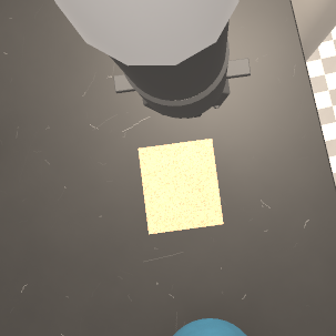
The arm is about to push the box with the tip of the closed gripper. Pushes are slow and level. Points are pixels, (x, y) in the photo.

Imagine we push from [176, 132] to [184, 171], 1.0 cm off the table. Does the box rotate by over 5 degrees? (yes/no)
no
